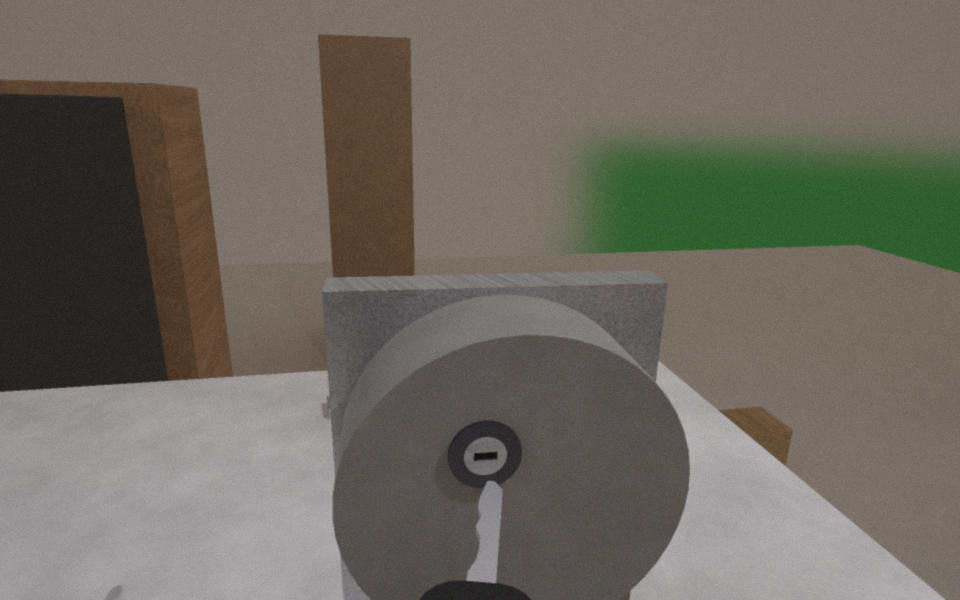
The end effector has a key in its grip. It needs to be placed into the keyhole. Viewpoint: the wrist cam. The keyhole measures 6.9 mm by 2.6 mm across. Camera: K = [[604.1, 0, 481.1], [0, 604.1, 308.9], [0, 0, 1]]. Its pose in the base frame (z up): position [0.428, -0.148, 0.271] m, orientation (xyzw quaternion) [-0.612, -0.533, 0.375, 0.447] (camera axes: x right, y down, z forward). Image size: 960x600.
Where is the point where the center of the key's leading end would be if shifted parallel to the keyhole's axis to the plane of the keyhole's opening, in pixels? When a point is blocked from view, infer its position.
[483, 459]

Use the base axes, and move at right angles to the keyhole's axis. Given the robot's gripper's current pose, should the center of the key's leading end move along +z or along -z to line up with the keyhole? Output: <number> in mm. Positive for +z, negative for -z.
+1

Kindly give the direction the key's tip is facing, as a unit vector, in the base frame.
[-0.97, 0.23, 0.10]

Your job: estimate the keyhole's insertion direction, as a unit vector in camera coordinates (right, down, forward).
[-0.15, -0.32, 0.94]

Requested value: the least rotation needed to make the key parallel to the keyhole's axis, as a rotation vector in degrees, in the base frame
[0, -6, 13]

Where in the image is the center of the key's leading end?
[491, 484]

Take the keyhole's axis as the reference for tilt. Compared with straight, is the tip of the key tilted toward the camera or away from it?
The tip is tilted 2° toward the camera.

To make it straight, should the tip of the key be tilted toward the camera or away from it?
The tip should be tilted 2° away from the camera.

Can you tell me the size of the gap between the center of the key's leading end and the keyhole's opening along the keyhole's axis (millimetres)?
12

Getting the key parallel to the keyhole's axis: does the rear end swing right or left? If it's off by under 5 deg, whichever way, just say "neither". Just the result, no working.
Right

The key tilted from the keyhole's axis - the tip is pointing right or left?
Right

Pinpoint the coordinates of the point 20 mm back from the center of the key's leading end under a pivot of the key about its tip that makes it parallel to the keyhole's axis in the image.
[504, 533]

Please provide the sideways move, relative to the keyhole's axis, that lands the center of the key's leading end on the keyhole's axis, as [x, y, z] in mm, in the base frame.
[0.0, 0.5, 0.9]

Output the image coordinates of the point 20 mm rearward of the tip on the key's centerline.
[485, 540]

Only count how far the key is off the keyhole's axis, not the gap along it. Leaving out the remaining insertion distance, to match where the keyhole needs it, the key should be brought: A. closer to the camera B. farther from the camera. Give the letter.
A

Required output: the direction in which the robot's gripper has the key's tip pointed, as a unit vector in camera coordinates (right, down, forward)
[0.08, -0.41, 0.91]

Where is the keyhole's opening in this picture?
[485, 456]
